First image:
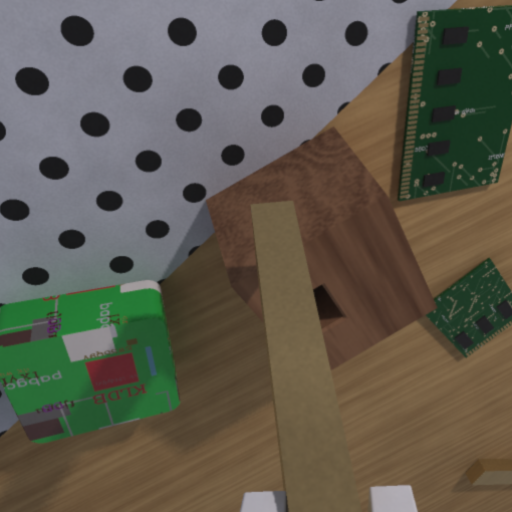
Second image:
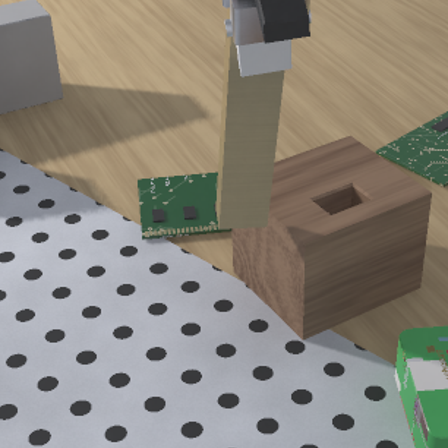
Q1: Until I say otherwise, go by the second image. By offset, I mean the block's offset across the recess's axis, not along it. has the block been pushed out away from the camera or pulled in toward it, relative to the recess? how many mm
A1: pulled in toward the camera, 20.3 mm
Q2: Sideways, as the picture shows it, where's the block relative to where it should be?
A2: Too far left
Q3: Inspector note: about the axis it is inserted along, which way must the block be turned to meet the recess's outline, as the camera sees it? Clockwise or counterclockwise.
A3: counterclockwise
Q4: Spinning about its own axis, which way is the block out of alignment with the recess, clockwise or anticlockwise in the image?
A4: It's out clockwise.
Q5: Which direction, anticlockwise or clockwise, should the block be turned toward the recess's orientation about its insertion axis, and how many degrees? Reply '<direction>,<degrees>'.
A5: anticlockwise,24.4
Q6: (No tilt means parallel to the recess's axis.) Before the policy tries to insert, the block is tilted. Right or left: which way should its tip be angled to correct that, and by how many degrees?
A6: Right, 5.2 degrees
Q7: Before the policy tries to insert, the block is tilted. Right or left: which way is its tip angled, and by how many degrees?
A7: Left, 5.2 degrees
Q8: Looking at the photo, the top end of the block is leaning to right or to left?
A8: right
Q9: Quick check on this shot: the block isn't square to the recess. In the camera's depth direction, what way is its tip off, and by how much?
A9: Away from the camera, 7.6°
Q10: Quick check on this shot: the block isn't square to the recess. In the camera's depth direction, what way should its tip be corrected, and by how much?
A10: Toward the camera, 7.6°
